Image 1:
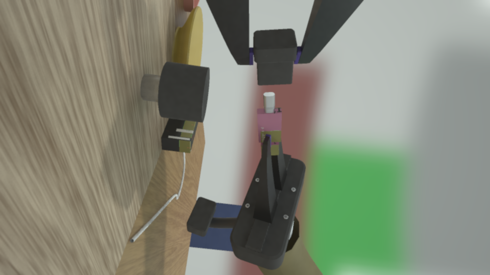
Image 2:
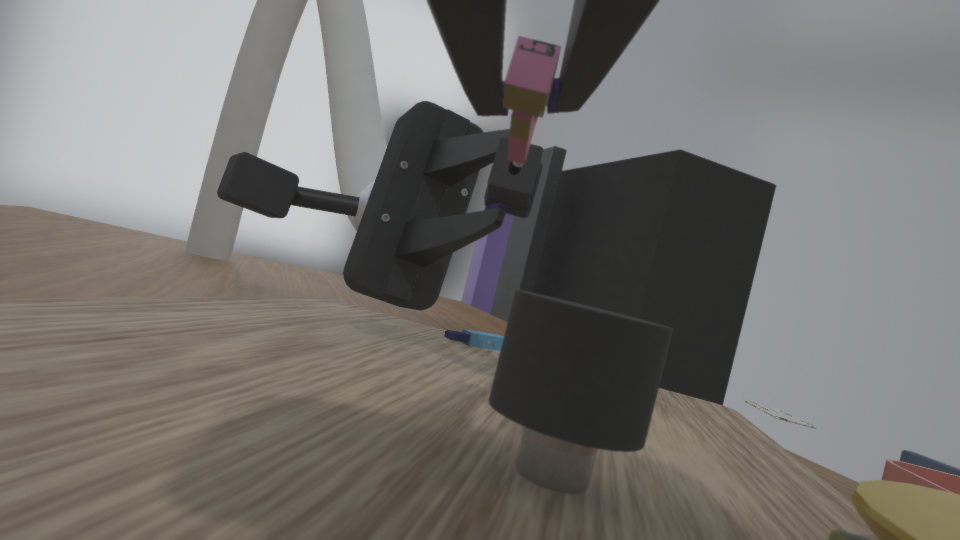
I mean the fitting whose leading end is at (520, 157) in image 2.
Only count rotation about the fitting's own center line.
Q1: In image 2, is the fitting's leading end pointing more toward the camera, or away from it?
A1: Away
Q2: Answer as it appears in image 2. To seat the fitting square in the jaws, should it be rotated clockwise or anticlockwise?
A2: Anticlockwise
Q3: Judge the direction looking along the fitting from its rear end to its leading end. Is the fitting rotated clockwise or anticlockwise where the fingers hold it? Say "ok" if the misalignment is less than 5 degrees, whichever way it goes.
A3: Clockwise
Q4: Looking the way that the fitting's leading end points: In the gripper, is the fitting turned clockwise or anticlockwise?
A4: Clockwise
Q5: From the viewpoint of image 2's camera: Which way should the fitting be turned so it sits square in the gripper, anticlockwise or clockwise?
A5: Anticlockwise
